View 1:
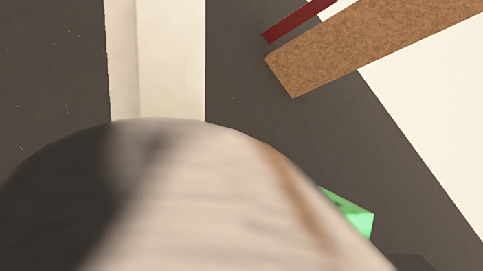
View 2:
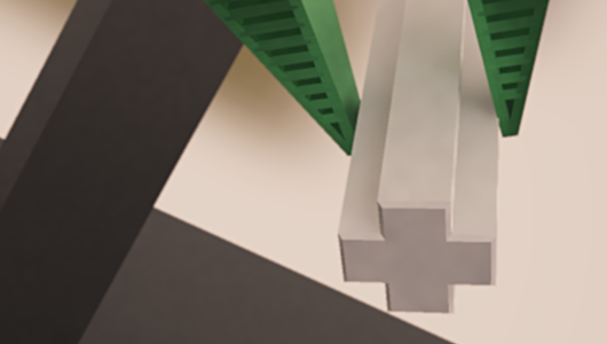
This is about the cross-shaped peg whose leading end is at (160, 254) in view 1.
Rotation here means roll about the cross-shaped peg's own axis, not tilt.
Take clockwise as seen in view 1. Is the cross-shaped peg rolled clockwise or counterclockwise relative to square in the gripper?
counterclockwise

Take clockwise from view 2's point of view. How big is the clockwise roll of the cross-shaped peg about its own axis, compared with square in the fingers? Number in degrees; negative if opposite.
10

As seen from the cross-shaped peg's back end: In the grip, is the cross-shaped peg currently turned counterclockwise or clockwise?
counterclockwise
